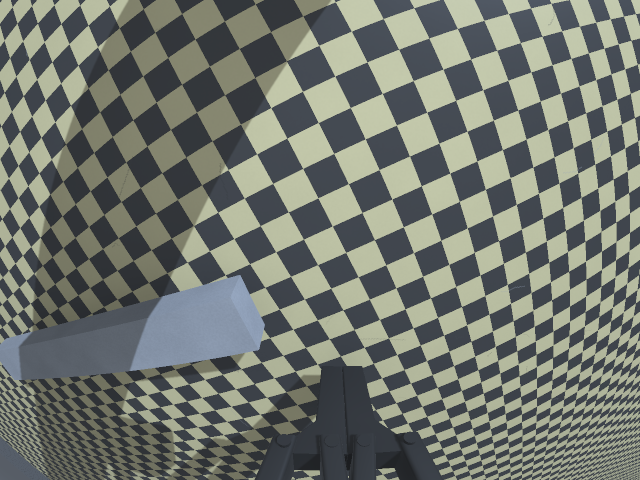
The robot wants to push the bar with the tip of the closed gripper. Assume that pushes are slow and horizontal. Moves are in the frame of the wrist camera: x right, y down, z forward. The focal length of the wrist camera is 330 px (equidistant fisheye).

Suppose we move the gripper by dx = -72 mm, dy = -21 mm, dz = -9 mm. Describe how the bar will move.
It slides, and turns counterclockwise by about 10° (seen from above).
